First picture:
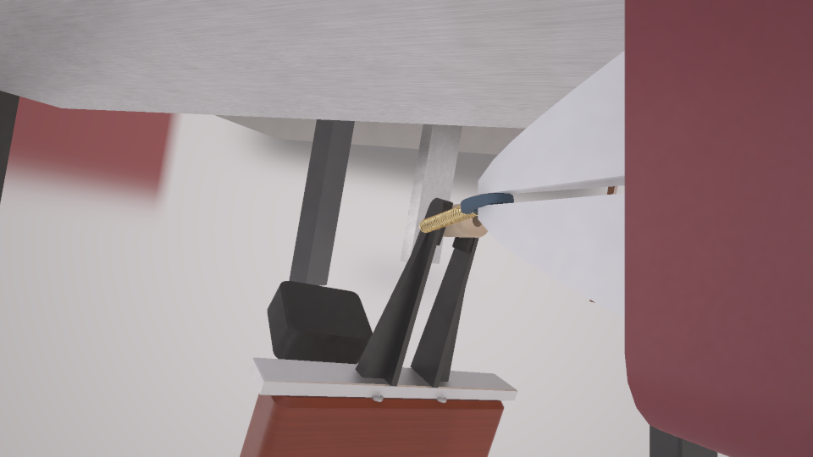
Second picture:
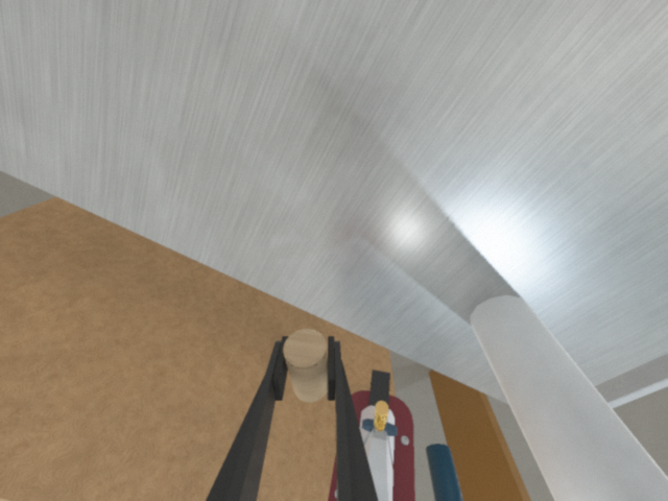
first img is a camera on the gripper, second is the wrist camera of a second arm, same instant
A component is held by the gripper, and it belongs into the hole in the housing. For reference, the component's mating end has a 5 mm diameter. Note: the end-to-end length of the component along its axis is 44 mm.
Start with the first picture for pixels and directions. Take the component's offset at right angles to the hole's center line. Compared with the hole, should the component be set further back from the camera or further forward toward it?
Further back
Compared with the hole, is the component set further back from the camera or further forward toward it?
Further forward
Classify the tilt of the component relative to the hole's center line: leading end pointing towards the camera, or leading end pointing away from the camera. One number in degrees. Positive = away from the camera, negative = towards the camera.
1
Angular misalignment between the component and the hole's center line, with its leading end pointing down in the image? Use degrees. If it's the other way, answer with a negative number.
11
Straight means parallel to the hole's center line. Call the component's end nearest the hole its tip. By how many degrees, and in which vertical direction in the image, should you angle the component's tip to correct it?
11° up
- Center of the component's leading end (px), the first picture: (424, 226)
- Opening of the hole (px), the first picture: (477, 220)
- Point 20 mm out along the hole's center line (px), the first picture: (513, 219)
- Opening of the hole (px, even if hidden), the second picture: (311, 383)
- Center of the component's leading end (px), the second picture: (381, 408)
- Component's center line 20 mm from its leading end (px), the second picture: (380, 420)
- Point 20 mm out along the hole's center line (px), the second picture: (315, 406)
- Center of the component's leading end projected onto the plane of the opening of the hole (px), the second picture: (382, 405)
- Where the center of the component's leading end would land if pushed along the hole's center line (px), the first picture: (421, 226)
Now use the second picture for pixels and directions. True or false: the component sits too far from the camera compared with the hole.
False
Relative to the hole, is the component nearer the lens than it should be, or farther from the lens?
Nearer
